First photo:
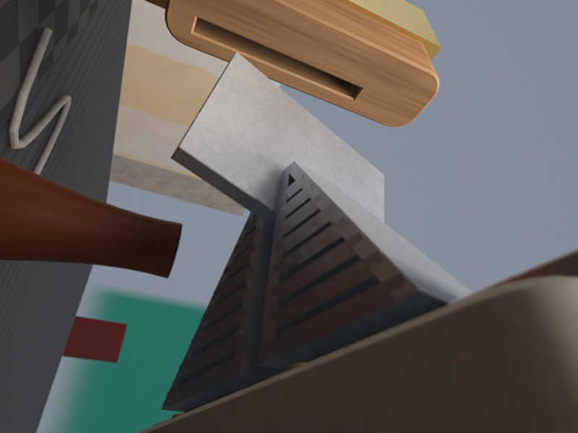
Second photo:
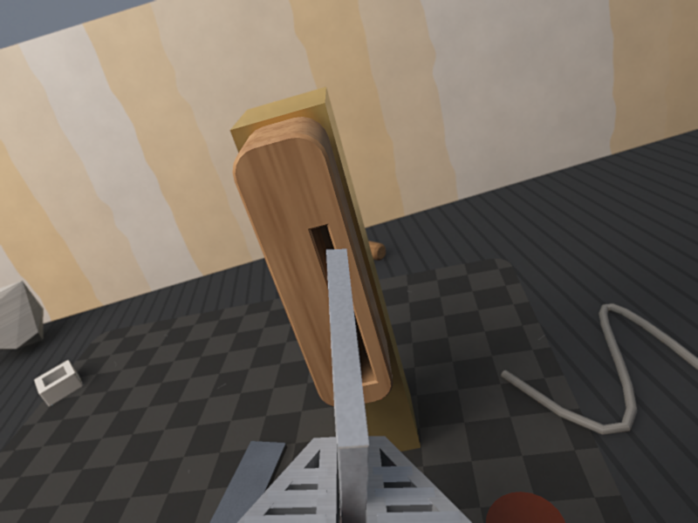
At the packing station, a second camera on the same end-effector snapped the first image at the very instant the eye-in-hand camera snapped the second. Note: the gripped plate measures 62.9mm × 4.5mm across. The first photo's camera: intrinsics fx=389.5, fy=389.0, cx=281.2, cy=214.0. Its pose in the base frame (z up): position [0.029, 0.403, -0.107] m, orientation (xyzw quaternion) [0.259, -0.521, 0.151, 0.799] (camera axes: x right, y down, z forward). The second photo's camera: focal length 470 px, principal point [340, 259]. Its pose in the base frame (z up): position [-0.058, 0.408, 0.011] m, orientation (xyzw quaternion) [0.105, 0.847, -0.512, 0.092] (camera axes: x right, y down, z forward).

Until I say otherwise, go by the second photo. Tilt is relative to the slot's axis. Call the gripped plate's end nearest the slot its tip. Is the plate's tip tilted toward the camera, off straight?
Yes.

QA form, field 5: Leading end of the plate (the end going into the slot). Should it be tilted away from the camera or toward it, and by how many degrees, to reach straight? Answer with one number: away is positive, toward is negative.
11.4°

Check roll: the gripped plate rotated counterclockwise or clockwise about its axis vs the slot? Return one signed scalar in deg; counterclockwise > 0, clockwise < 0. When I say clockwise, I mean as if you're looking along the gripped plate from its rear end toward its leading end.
-13.6

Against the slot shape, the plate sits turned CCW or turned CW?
CW

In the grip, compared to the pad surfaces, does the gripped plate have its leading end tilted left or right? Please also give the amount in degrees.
Left, 2.9°

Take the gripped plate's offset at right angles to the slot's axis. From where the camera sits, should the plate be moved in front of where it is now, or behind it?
behind

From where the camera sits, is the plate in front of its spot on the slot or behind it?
in front

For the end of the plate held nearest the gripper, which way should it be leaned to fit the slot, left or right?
left

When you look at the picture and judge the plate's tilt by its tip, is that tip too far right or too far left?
The tip is too far left.

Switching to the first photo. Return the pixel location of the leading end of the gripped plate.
[312, 122]

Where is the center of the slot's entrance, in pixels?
[282, 62]

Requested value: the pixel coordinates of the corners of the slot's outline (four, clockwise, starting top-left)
[196, 18], [360, 88], [353, 98], [193, 32]

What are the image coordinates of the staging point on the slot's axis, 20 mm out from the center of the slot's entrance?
[282, 94]

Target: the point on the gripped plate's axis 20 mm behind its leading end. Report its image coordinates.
[303, 161]

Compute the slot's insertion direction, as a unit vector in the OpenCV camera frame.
[0.00, -0.78, 0.63]

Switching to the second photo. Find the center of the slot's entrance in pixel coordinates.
[346, 313]

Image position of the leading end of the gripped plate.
[339, 341]

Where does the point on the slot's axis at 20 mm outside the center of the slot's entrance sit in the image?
[347, 352]

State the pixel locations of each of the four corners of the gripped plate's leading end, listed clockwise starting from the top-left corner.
[326, 249], [346, 248], [349, 408], [334, 409]

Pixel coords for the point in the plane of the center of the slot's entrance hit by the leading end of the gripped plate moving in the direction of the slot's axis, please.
[338, 285]

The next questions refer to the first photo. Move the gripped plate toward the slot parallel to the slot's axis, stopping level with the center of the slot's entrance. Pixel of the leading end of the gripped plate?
[308, 74]
